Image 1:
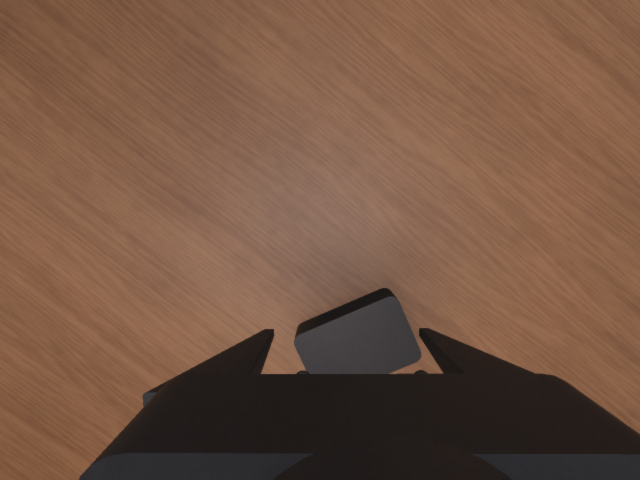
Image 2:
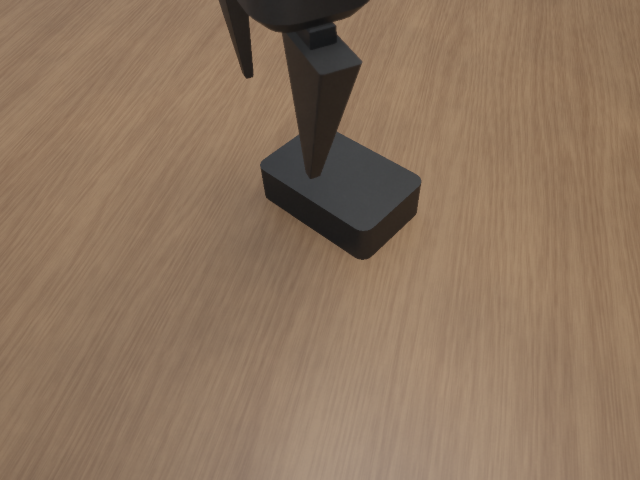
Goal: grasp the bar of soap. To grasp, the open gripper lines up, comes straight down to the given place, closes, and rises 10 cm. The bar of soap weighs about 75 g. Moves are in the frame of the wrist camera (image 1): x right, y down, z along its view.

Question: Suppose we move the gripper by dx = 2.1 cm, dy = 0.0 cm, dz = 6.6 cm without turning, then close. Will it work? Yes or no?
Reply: No

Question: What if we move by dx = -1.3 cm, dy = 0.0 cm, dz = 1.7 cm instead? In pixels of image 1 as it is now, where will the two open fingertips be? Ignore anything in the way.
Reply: (255, 323) and (385, 322)

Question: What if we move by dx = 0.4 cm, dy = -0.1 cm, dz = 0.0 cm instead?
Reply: (281, 330) and (426, 329)

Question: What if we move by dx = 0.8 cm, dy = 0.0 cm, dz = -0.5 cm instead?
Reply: (289, 335) and (438, 334)

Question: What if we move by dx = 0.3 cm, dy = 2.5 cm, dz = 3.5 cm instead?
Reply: (287, 354) and (406, 354)

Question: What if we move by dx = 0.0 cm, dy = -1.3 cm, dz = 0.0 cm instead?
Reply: (274, 307) and (418, 306)

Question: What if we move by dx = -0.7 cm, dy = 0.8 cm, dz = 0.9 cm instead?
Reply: (263, 342) and (400, 342)

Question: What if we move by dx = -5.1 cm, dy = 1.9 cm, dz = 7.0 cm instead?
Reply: (219, 330) and (319, 329)

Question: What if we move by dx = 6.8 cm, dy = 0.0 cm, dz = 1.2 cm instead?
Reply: (401, 325) and (536, 324)
